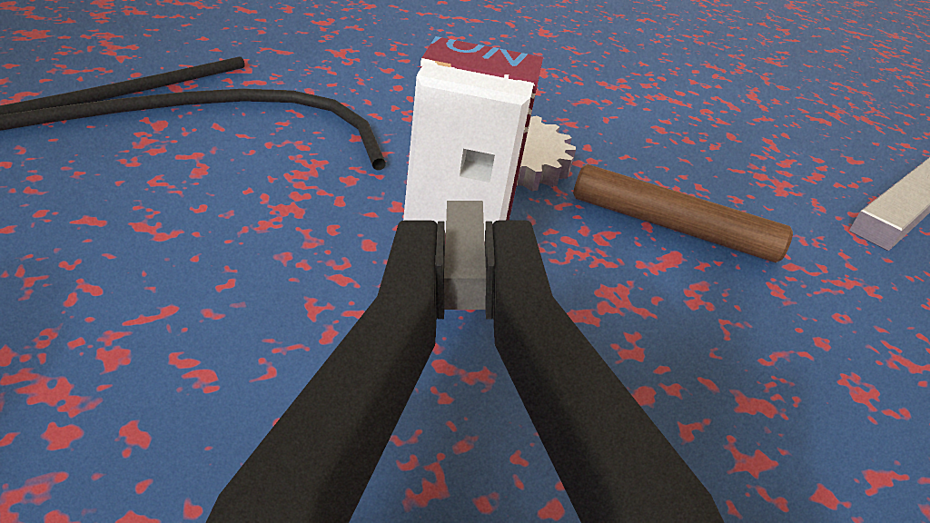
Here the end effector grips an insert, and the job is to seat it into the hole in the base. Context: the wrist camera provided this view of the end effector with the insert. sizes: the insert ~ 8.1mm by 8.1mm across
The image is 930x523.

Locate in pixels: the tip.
[464, 215]

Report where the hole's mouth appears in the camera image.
[476, 165]

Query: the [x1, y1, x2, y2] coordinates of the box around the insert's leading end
[446, 200, 482, 230]

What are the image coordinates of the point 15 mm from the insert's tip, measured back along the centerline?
[464, 254]

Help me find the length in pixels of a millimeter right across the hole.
3.8

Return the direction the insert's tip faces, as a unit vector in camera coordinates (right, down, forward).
[0.00, -0.61, 0.79]

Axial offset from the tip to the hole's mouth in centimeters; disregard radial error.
2.77 cm

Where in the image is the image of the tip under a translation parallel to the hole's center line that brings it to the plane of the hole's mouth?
[482, 160]

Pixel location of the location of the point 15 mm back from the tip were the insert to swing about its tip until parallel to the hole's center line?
[453, 252]

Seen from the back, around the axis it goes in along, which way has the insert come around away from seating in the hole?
Counterclockwise

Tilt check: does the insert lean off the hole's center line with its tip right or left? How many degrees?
10 deg left

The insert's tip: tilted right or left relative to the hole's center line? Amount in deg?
10 deg left

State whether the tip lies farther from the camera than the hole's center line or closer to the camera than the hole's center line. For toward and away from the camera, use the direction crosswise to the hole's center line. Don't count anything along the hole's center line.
closer

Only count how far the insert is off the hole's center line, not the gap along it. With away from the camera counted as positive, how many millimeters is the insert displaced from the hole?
-2.2 mm

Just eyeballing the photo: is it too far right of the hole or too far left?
It's too far right.
